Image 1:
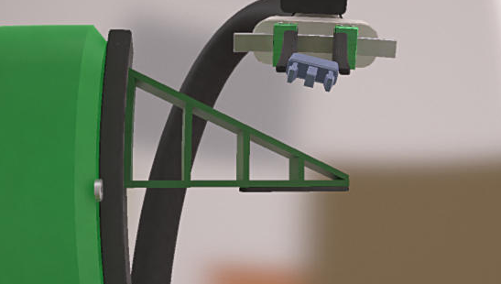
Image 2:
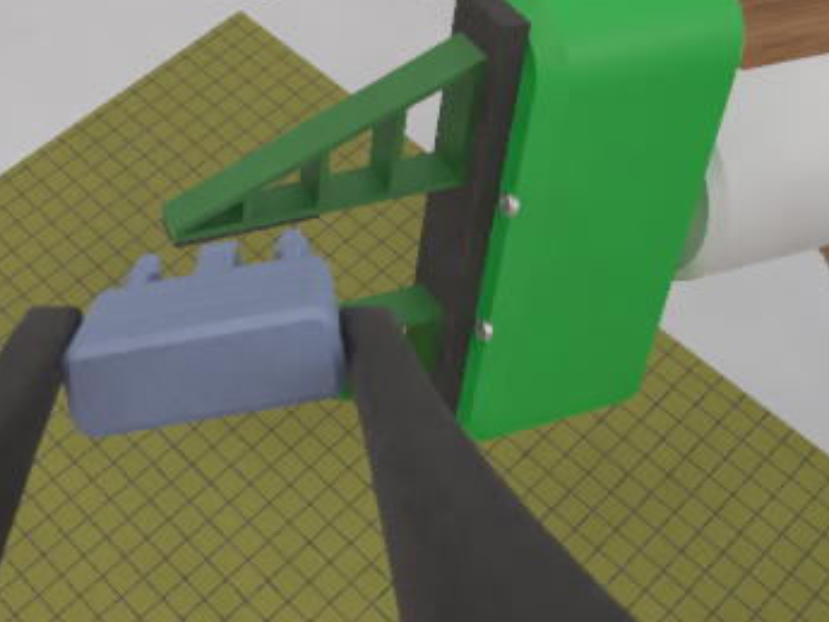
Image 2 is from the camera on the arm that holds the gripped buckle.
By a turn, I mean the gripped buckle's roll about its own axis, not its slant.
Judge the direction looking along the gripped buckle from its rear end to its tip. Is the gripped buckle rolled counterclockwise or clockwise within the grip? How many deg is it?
Counterclockwise, 11 deg
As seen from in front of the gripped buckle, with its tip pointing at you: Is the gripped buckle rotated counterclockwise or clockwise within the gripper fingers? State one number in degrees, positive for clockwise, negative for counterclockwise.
11
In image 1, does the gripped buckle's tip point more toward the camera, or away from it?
Toward
